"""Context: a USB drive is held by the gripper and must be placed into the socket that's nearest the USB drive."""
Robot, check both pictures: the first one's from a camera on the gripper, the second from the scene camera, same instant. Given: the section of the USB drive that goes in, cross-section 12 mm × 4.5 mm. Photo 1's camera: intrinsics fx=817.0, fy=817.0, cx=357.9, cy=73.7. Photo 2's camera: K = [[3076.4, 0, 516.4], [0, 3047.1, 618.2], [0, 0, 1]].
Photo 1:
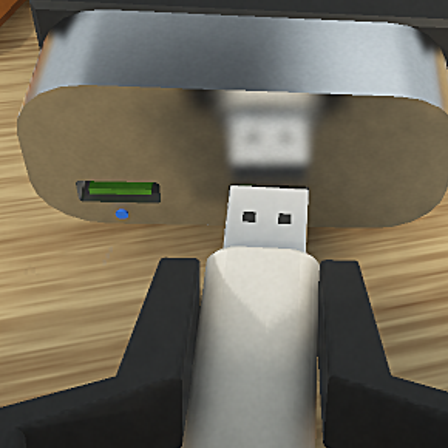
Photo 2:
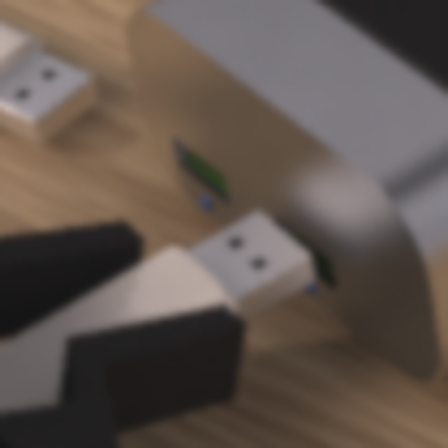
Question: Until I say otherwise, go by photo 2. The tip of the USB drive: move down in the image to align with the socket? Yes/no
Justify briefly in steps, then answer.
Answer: Tip at (288, 244), socket at (305, 254)
Gap along the axis ≈ 2.2 mm
Pushed straight in, it lands at (302, 236)
Its miss has a component of 16.8 px up in the image
Scale that way ≈ 7.93 px/mm
Offset = 16.8 / 7.93 = 2.1 mm
Answer: Yes
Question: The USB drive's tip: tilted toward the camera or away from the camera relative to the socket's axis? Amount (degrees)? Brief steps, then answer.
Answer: Tip at (288, 244)
30 mm back along its center line: (88, 361)
If it were straight, that would be at (90, 357)
The difference has a component of 4.7 px away from the camera
At about 2.45 px/mm, that's 4.7 / 2.45 = 1.9 mm
Its rear end leans asin(1.9 / 30) = 4° that way, so its tip points toward the camera
Answer: Toward, 4°
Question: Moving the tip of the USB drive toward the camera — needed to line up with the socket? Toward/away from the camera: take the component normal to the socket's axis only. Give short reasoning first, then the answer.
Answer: Photo 2: tip at (288, 244), socket at (305, 254)
Photo 1: tip at (269, 195), socket at (268, 195)
Let g be the gap along the axis, d the offset away from photo 2's camera, and s the offset downward in photo 2
s ≈ -2.1 mm
In photo 2 it looks 1.3 mm out along the axis: 0.93 g + 0.37 d = 1.3
In photo 1 it looks 0.1 mm across the axis (right is positive): -0.73 d + 0.68 s = 0.1
Solving: g = 2.2 mm, d = -2.1 mm
Answer: No
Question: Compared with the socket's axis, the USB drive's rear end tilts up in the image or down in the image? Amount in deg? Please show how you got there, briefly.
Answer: Tip at (288, 244)
30 mm back along its center line: (88, 361)
If it were straight, that would be at (90, 357)
The difference has a component of 2.5 px down in the image
At about 8.19 px/mm, that's 2.5 / 8.19 = 0.3 mm
Its rear end leans asin(0.3 / 30) = 1° that way, so its tip points up in the image
Answer: Down, 1°
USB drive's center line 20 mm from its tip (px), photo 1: (259, 313)
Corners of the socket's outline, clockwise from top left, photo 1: (228, 184), (309, 186), (307, 206), (228, 204)
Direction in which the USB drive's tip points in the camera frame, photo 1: [-0.01, -0.72, 0.69]
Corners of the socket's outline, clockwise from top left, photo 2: (273, 215), (331, 261), (337, 293), (279, 246)
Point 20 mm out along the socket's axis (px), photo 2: (176, 328)
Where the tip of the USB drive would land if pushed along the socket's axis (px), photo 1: (269, 183)
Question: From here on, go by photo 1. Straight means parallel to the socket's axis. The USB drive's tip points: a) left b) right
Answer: b
